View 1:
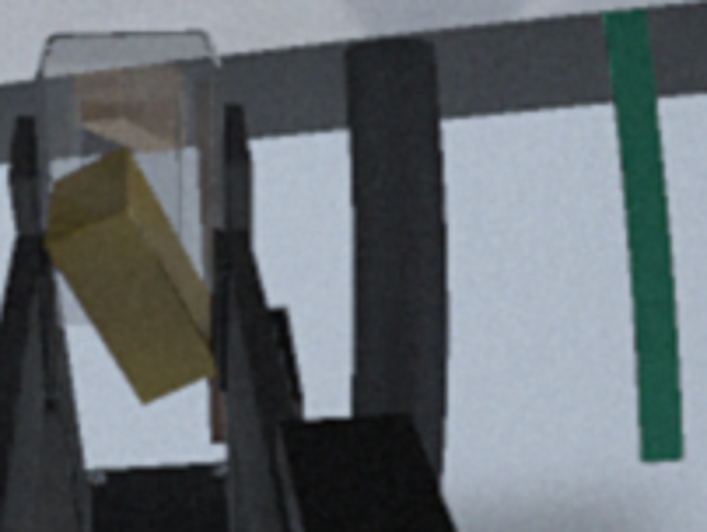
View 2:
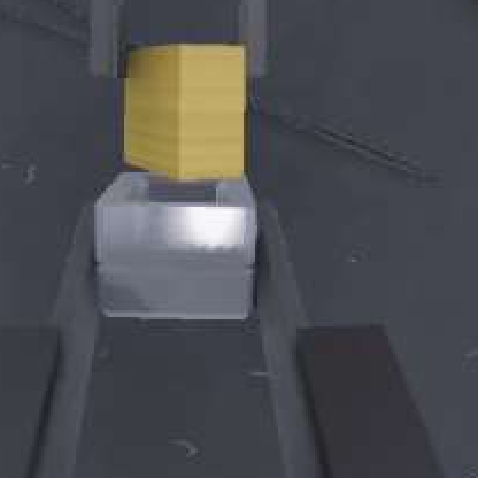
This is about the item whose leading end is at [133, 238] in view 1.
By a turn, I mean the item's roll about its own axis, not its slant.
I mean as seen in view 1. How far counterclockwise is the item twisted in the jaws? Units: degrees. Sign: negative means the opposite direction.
26
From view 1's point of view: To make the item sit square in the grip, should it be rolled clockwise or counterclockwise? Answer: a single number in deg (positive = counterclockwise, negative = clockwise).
-26
